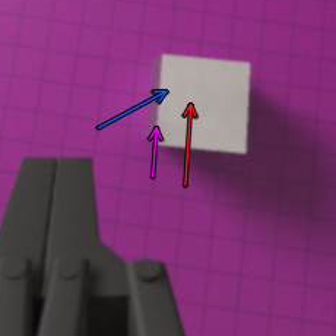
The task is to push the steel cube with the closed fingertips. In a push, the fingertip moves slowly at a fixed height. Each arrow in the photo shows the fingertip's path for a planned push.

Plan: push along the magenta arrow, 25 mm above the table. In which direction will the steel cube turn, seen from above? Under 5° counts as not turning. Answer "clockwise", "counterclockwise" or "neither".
clockwise
